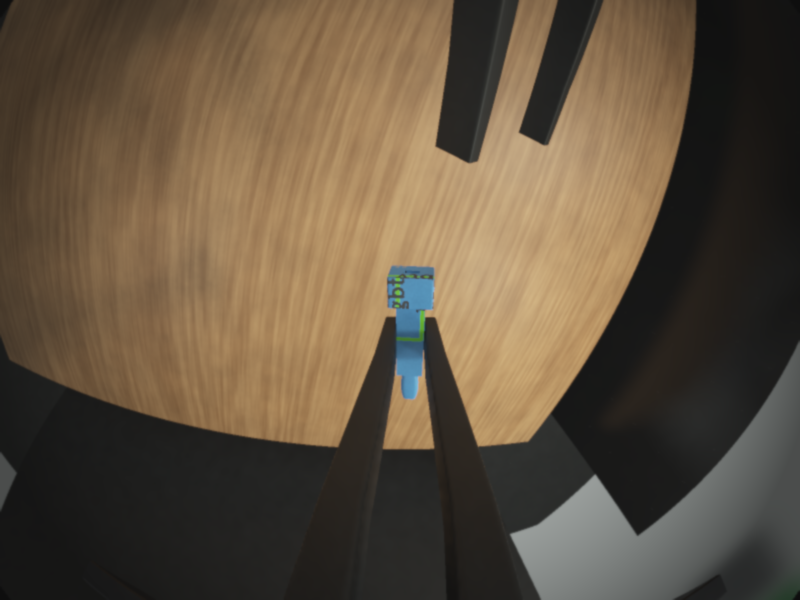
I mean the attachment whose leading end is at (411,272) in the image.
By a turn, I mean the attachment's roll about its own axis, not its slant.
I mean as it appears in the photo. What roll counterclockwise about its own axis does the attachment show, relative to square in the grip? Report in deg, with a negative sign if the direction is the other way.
-3
